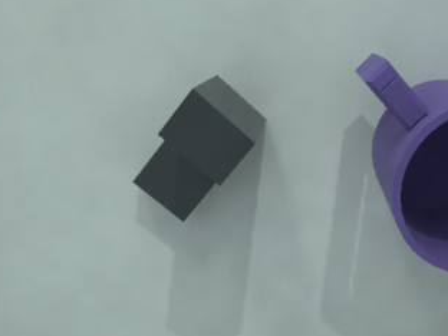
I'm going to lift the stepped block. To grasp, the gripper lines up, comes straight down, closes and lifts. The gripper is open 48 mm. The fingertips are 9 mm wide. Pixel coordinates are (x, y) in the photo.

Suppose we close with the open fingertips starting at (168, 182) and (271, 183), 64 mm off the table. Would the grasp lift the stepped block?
No.
